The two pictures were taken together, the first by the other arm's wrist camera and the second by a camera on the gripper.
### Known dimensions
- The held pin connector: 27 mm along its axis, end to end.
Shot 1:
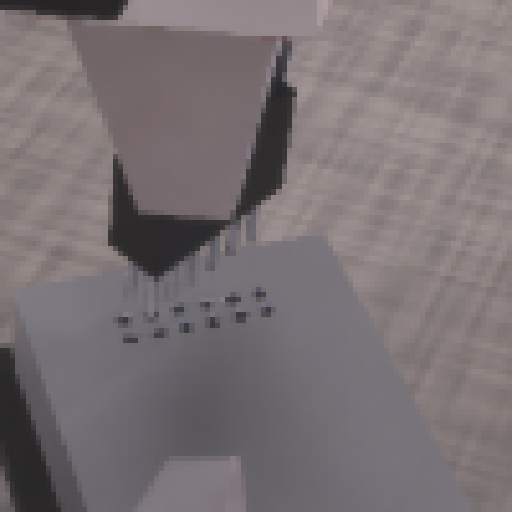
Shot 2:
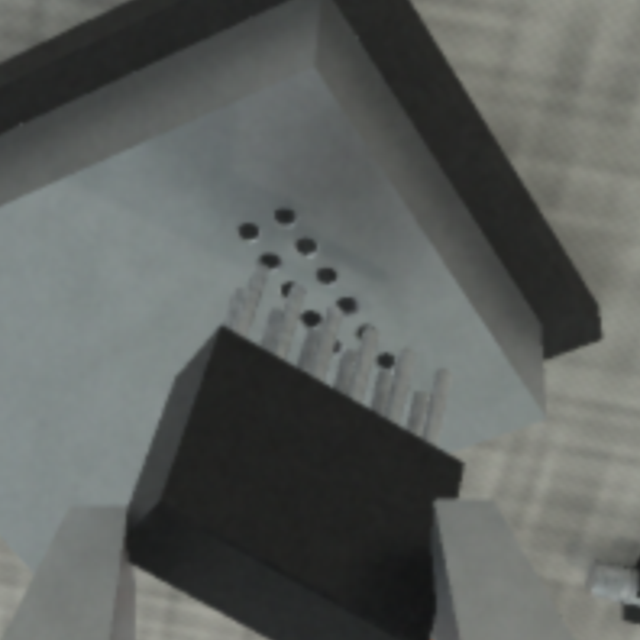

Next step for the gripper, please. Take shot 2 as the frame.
Swing the held pin connector's tail end 8.4 degrees right and 5.8 degrees towards the camera, pivoting on its leading end. Turn it 29.8 degrees clockwise, as seen from its tail end. Move the held pin connector 0.22 cm left and 0.13 cm away from the camera. Then slide it straight in.
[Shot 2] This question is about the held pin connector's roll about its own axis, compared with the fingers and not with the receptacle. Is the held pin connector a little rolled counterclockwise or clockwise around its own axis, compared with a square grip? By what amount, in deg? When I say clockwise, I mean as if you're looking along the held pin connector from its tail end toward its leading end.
Clockwise, 30.1 degrees
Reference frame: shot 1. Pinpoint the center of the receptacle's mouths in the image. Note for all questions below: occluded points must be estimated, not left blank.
[195, 315]
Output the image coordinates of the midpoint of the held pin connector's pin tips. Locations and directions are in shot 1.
[191, 266]
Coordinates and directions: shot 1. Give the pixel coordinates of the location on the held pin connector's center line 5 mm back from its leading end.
[194, 239]
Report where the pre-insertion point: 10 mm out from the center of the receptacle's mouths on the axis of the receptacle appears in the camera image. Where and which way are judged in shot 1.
[197, 252]
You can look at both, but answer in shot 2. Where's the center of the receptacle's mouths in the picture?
[318, 299]
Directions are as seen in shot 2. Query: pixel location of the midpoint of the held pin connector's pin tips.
[342, 333]
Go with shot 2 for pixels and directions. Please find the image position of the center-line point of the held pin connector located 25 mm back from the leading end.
[273, 583]
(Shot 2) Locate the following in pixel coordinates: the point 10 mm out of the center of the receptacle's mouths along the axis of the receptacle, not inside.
[311, 379]
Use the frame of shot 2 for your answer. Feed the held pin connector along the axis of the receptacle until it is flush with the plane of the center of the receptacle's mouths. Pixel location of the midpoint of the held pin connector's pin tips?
[345, 289]
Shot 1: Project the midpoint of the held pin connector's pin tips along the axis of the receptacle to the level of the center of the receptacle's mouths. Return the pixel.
[190, 302]
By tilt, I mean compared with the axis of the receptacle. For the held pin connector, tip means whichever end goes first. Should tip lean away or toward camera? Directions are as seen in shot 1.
toward
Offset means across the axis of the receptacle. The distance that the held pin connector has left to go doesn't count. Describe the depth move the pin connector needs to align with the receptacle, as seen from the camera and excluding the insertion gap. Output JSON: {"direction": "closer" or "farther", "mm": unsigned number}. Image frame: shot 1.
{"direction": "closer", "mm": 2.5}
